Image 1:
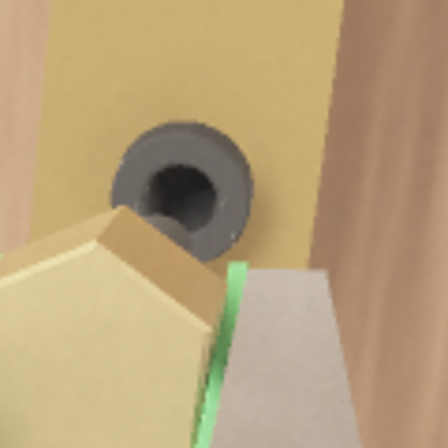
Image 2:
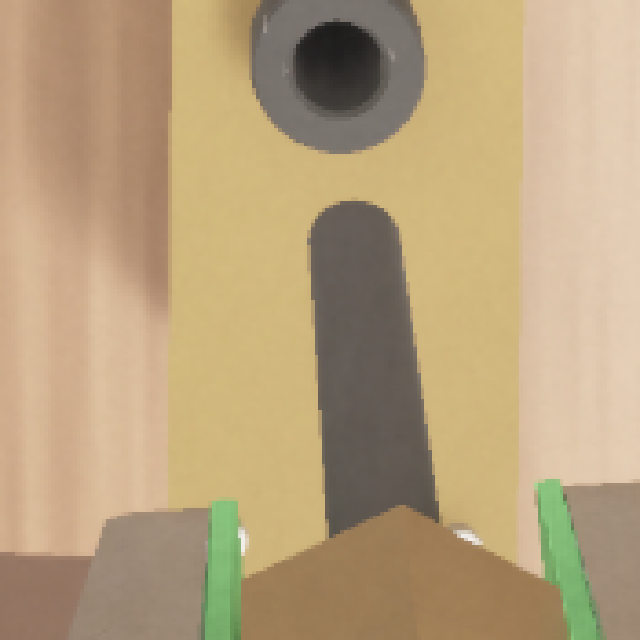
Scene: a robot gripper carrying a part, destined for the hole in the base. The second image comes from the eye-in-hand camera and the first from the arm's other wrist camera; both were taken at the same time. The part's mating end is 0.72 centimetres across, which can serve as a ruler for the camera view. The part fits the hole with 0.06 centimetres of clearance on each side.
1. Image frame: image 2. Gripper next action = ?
Tilt the part's back end 9° towards the camera, pivoting on its tip. Move the part 0.27 cm towards the camera. Then guide it straight in.
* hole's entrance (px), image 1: (180, 201)
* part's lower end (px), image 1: (157, 250)
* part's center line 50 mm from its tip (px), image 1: (82, 376)
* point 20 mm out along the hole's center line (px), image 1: (162, 260)
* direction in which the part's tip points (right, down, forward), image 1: [0.03, -0.10, 0.99]
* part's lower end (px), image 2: (354, 241)
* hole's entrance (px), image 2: (338, 68)
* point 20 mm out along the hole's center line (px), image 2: (348, 178)
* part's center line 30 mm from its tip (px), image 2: (389, 576)
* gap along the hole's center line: 2.45 cm
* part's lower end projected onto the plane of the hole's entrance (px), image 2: (341, 97)
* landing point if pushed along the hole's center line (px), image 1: (180, 178)
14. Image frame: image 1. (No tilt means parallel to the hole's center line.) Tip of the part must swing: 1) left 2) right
1
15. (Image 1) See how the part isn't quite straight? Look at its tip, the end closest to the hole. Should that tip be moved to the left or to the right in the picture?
Left
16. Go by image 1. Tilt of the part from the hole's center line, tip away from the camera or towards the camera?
away
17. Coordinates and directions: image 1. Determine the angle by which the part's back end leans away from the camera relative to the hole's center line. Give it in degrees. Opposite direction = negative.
-8
